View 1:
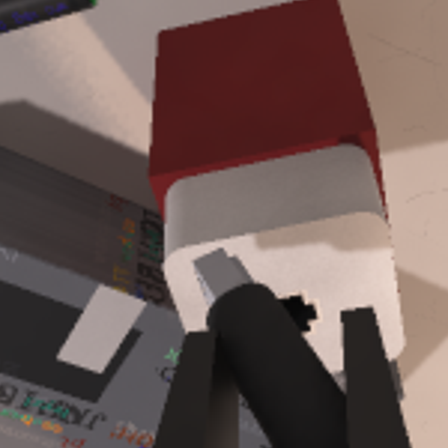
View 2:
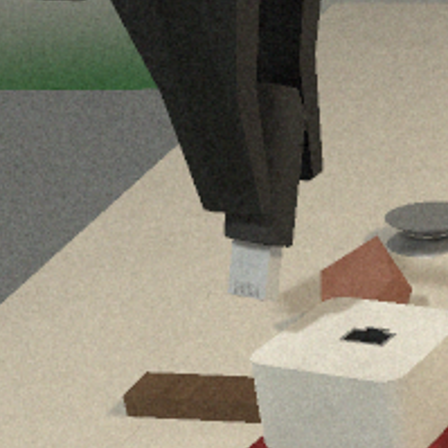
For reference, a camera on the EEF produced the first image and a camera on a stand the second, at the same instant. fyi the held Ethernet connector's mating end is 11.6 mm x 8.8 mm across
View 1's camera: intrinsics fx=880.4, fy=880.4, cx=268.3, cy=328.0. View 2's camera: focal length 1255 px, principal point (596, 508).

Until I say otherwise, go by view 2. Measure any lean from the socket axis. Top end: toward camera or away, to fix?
toward
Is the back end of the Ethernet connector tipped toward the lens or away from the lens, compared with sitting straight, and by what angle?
Away from the lens, 15°
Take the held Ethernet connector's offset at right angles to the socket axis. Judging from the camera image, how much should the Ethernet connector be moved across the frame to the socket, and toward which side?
29.5 mm toward the right
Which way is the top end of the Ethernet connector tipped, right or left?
It's tipped right.
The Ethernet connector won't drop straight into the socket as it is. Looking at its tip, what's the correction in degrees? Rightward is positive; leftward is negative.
+14°
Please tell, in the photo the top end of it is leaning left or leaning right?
right
